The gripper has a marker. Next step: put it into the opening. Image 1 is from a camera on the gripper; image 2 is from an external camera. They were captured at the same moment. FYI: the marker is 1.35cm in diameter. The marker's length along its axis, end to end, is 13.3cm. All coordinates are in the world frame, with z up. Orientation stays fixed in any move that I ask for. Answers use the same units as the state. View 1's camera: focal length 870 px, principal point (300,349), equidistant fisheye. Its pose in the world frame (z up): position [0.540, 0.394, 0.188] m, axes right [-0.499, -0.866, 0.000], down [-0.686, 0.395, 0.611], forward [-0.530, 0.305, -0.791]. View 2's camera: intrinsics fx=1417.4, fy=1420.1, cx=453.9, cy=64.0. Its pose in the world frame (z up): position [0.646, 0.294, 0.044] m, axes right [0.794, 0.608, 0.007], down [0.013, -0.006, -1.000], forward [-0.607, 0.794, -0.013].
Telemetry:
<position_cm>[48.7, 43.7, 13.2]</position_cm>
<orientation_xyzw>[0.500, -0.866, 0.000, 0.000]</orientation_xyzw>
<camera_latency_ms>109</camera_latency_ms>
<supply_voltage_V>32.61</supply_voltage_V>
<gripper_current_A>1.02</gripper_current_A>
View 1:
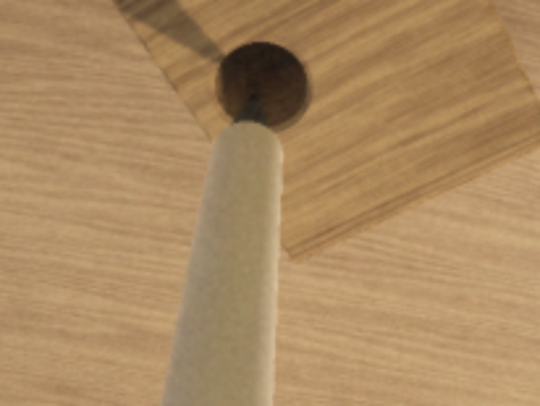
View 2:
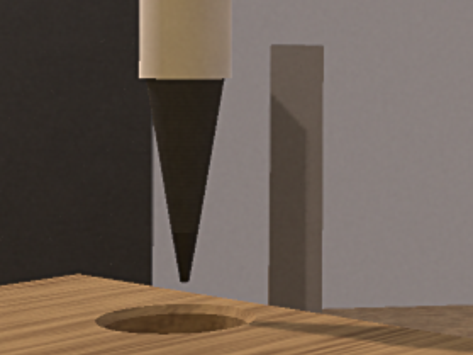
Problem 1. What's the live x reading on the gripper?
48.7 cm
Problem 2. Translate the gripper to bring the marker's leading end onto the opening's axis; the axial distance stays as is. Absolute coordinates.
[48.6, 43.6, 13.2]
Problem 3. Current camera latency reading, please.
109 ms
